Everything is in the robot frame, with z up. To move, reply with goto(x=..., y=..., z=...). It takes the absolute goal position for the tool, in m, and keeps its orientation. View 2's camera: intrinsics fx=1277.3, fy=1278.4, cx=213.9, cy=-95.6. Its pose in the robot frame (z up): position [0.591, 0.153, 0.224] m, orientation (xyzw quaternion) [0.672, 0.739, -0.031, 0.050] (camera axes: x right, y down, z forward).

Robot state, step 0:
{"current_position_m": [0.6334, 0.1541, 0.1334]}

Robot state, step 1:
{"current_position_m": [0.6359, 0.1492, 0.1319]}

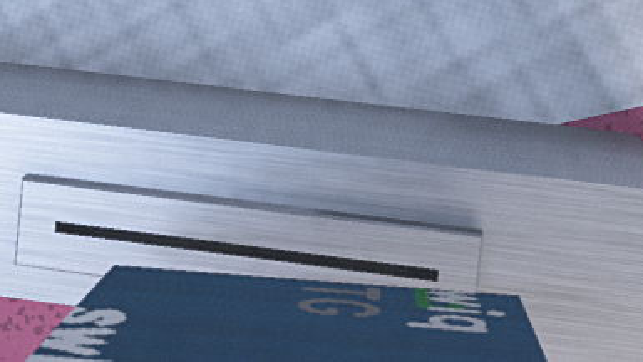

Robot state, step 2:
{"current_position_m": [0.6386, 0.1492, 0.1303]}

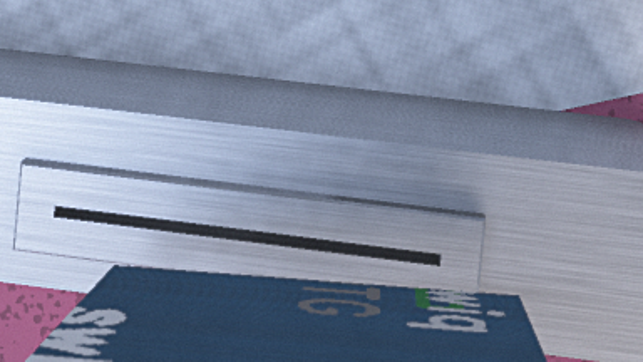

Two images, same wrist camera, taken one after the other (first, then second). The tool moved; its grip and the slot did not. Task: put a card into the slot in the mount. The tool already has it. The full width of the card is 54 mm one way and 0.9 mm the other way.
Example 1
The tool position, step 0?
[0.6334, 0.1541, 0.1334]
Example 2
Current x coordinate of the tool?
0.6386 m
